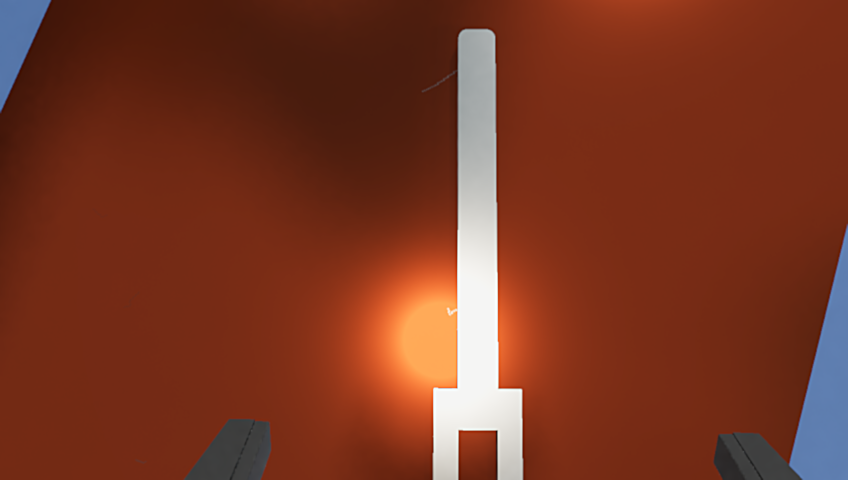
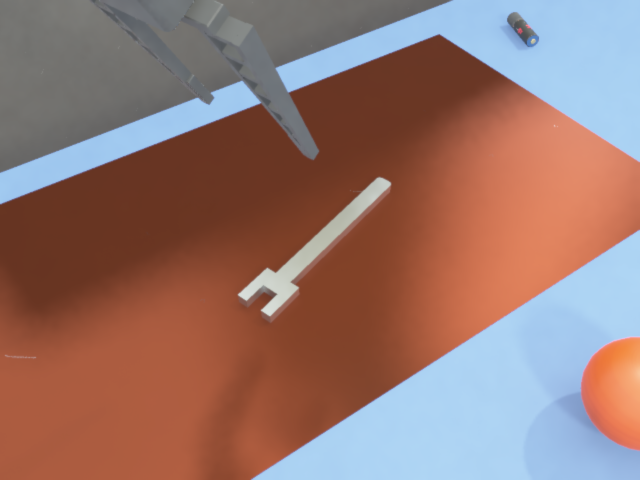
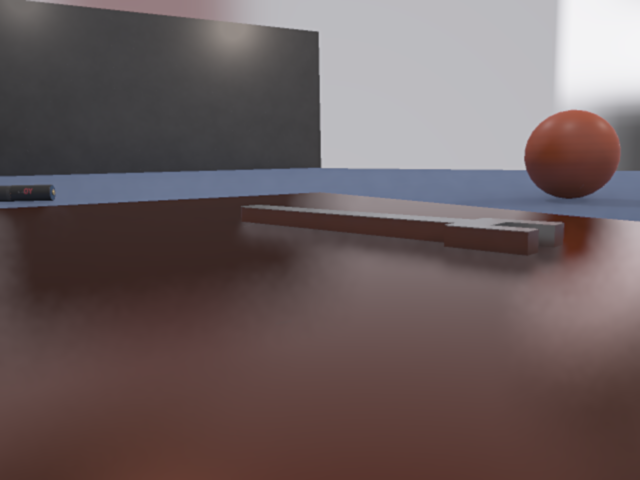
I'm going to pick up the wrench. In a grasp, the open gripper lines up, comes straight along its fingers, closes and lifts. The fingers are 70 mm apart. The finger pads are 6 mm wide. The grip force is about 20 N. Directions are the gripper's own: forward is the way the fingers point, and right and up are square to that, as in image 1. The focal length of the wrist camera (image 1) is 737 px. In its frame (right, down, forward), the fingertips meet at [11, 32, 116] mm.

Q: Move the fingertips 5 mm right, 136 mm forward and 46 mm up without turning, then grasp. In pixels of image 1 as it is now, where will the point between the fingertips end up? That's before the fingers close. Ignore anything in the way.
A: [486, 52]

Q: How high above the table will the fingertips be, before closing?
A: 45 mm

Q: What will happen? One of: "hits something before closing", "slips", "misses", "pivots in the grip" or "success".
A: misses

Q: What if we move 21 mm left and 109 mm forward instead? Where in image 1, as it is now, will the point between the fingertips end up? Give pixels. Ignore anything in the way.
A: [398, 218]

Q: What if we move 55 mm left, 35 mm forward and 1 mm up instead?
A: [211, 327]

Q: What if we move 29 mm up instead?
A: [502, 271]

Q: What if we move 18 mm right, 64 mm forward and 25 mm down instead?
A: [542, 373]

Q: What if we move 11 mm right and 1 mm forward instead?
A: [558, 437]

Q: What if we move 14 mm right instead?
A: [581, 443]
